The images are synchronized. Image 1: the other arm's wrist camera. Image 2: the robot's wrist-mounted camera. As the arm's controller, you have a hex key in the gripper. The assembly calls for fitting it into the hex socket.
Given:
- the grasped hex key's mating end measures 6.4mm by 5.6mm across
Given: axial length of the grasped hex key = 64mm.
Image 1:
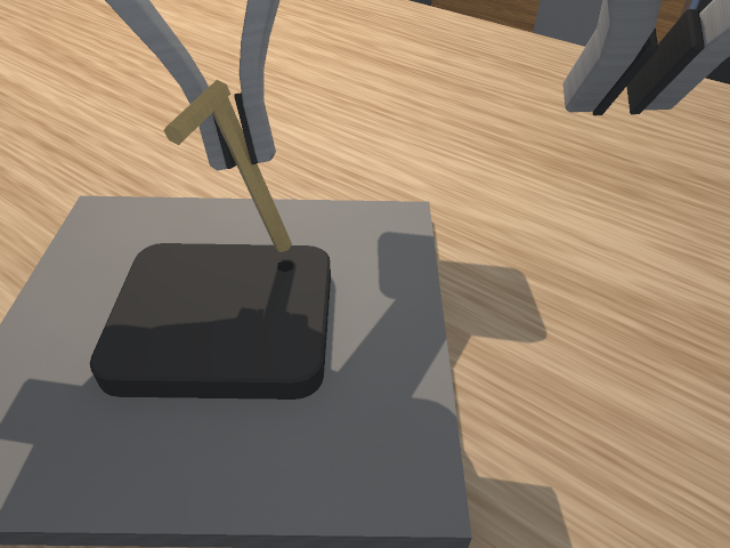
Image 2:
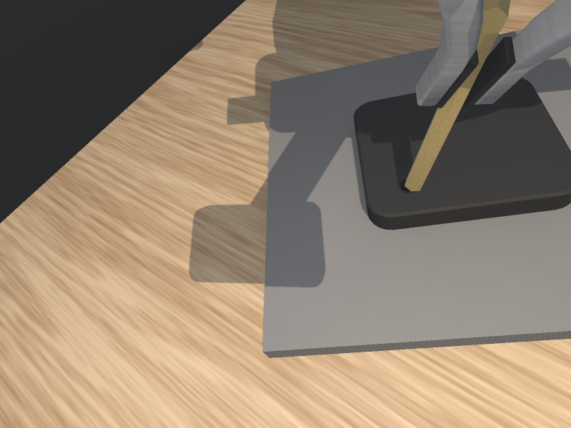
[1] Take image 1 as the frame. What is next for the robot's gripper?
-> Swing the hex key's top 14° right and 3° towards the camera, pivoting on its bottom. Roll it 22° counterclockwise, as seen from its top. Move the hex key 4.5 mm towards the camera. Then push it straight in.
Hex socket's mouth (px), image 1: (285, 266)
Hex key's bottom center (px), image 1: (284, 247)
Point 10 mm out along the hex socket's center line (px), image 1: (283, 245)
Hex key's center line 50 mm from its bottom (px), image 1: (230, 128)
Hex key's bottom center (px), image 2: (412, 185)
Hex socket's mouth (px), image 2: (408, 185)
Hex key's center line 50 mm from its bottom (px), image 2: (471, 59)
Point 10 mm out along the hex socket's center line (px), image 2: (409, 167)
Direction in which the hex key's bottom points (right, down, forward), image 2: [-0.02, 0.57, 0.82]
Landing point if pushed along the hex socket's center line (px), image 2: (412, 194)
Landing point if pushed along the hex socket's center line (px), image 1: (285, 258)

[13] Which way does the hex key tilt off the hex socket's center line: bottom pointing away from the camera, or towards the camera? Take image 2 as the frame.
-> Towards

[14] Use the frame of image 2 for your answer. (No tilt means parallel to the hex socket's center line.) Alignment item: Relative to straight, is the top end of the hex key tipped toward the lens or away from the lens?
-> The top end is tipped 3° away from the lens.
